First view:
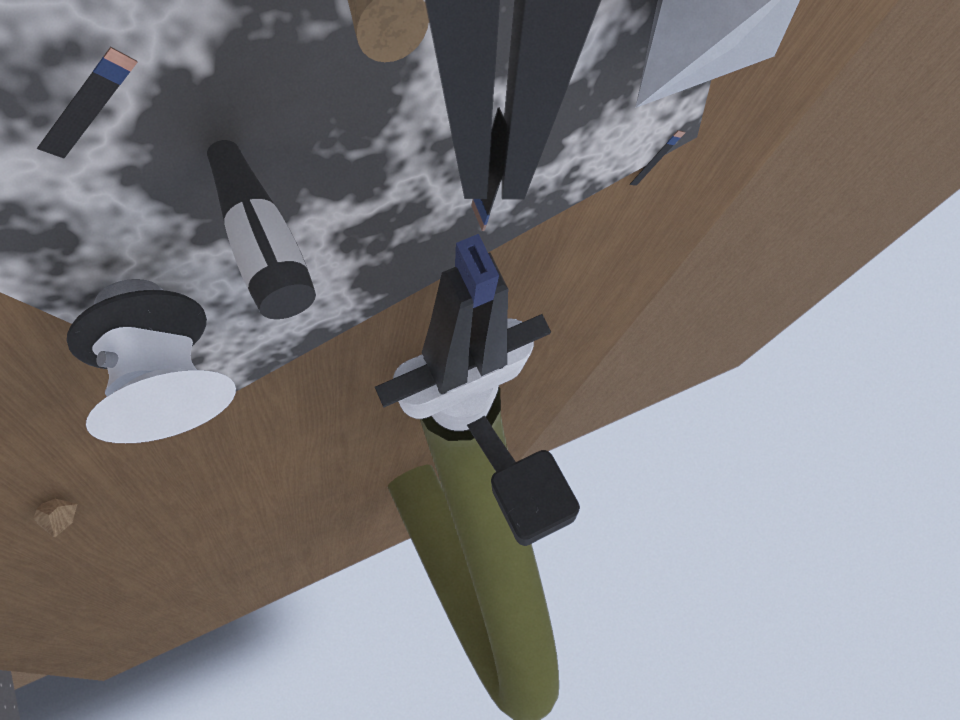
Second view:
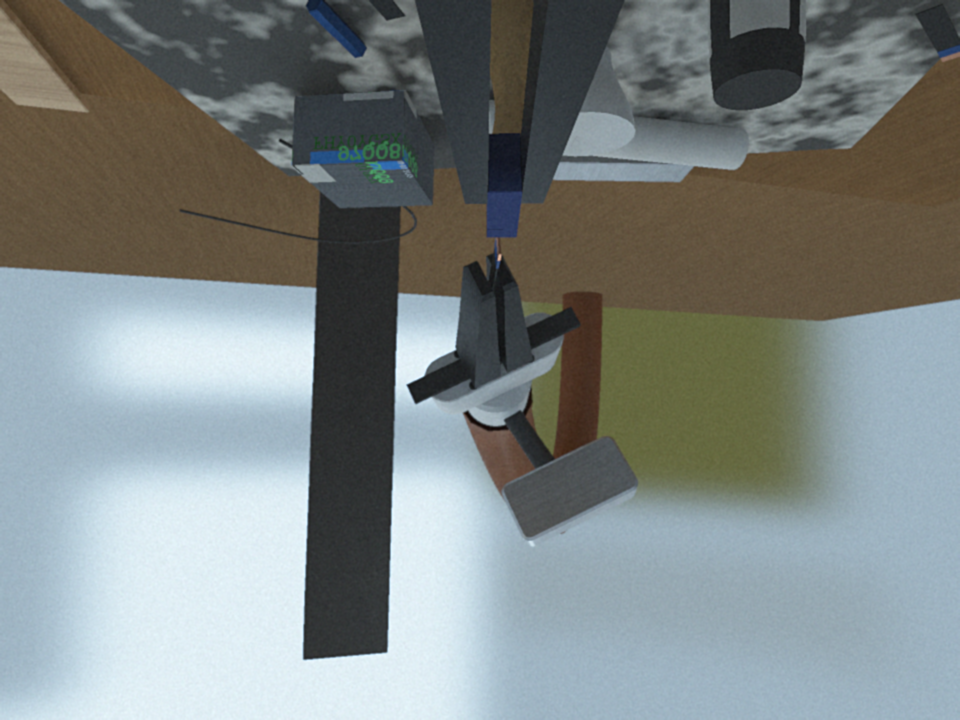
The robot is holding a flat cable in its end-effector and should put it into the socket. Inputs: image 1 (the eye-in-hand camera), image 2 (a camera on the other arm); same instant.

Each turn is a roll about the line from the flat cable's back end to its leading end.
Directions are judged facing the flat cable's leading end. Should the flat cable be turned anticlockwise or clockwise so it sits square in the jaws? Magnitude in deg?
Anticlockwise, 22°
